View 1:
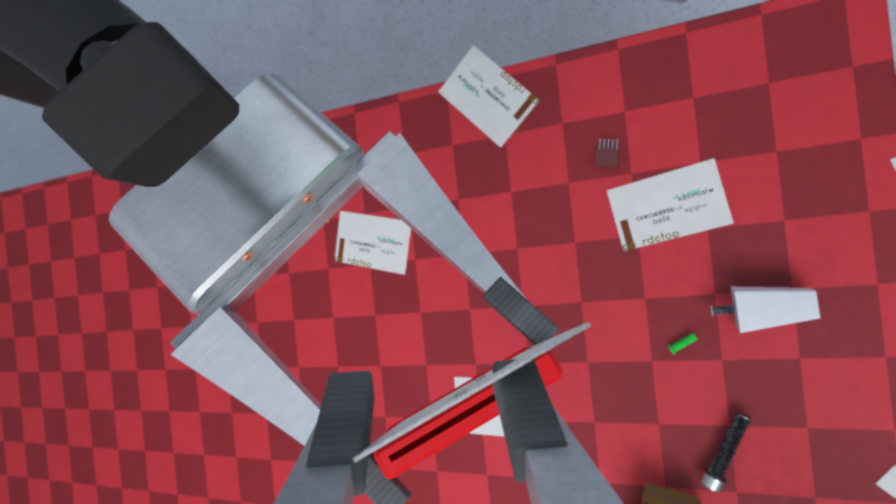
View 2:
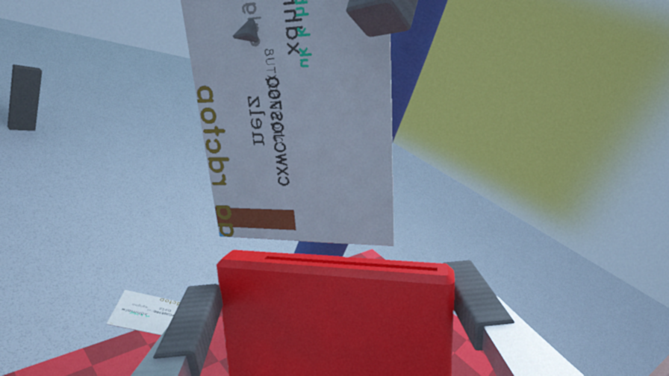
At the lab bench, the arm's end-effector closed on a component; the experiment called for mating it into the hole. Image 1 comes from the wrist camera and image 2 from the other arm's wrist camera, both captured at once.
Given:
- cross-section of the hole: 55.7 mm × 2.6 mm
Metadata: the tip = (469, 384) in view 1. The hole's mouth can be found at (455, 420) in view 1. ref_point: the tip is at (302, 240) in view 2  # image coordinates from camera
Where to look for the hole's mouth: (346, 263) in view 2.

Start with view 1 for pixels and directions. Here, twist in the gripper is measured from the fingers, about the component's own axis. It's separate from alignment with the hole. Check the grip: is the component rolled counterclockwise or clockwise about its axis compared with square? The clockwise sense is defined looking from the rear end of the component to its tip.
Counterclockwise

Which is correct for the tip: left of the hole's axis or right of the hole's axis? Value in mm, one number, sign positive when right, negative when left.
5

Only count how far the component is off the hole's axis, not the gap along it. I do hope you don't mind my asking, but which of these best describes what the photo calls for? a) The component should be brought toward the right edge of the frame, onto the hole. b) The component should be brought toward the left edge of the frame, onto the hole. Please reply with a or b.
b

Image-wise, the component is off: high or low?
High

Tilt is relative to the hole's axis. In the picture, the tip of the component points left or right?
right

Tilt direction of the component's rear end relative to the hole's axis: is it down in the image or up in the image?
Up
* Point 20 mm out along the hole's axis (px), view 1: (456, 429)
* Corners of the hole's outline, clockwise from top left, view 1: (387, 456), (518, 379), (521, 385), (391, 462)
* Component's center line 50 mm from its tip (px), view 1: (471, 387)
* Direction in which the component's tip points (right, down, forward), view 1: [0.03, 0.23, 0.97]
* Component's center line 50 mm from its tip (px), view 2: (284, 63)
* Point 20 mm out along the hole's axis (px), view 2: (344, 202)
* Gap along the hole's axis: 11 mm
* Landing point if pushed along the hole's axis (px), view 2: (304, 274)
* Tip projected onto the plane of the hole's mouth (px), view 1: (467, 381)
